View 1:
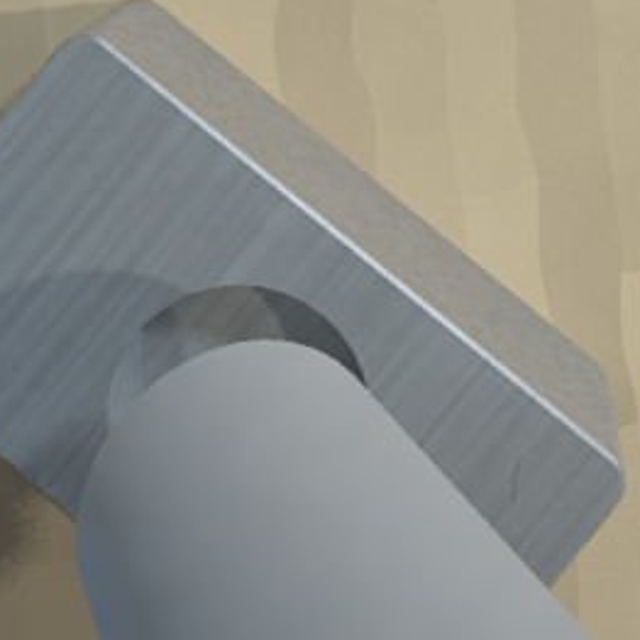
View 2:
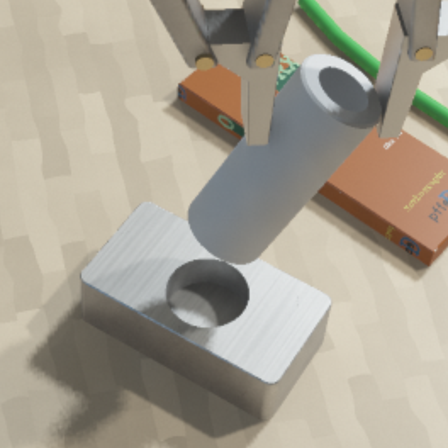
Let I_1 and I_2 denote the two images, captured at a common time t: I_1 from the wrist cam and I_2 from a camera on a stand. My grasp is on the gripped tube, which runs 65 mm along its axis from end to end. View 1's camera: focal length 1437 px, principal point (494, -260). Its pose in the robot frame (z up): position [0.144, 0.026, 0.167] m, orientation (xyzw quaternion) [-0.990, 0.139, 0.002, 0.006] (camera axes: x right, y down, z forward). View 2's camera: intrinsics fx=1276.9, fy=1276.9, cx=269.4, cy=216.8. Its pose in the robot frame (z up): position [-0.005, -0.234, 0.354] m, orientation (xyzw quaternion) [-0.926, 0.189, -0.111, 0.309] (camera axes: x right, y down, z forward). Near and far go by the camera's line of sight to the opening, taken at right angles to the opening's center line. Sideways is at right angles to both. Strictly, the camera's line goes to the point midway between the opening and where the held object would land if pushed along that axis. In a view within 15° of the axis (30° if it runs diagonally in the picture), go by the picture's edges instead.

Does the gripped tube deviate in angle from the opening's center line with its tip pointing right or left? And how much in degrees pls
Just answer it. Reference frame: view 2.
Left, 25.3 deg

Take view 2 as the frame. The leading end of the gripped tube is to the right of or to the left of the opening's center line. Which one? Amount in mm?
Right, 3.7 mm

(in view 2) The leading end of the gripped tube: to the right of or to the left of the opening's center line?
Right

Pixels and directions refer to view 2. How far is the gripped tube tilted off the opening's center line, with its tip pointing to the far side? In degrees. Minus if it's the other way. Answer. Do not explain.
-6.2

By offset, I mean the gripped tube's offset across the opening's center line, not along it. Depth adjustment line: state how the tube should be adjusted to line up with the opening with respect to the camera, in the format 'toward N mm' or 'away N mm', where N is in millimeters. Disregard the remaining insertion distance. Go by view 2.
toward 5.8 mm

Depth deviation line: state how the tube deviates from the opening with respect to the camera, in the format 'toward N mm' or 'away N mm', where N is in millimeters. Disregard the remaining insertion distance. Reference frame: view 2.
away 5.8 mm

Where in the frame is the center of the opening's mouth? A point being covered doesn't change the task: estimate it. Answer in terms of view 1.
(238, 417)

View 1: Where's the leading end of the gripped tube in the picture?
(239, 503)

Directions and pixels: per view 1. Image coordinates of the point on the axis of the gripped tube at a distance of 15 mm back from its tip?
(296, 598)

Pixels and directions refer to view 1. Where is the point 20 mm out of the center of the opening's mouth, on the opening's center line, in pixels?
(196, 524)

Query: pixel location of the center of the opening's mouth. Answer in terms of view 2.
(207, 292)

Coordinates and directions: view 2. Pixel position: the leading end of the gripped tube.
(225, 228)

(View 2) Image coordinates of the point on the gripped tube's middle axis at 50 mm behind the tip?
(314, 123)

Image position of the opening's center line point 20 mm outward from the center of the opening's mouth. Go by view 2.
(211, 254)

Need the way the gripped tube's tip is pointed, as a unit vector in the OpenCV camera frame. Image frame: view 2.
[-0.51, 0.59, 0.63]

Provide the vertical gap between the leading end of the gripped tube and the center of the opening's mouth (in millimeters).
26.0 mm

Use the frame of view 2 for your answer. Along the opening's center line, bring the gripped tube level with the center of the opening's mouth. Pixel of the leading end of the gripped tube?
(220, 278)

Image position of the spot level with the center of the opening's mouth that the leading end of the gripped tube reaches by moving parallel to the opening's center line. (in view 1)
(287, 368)
